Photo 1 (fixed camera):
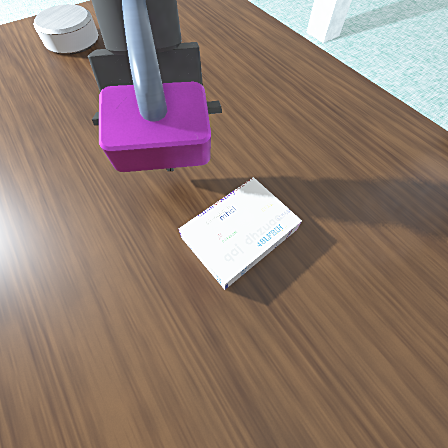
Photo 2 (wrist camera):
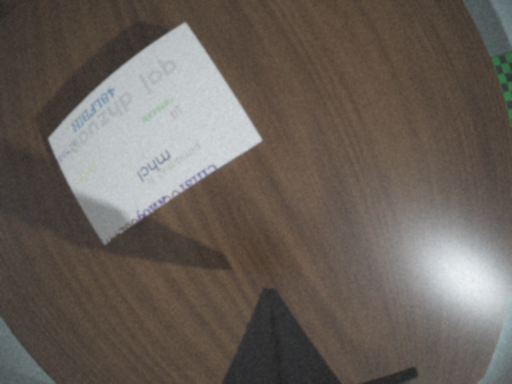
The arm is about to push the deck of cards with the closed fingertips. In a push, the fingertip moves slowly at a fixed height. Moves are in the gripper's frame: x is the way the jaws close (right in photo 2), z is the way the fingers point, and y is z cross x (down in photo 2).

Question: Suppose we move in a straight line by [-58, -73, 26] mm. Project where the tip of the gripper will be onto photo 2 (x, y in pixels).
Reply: [145, 143]

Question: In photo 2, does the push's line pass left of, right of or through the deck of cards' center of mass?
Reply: Through it

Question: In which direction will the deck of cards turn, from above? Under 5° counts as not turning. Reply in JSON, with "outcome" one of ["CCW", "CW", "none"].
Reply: {"outcome": "none"}
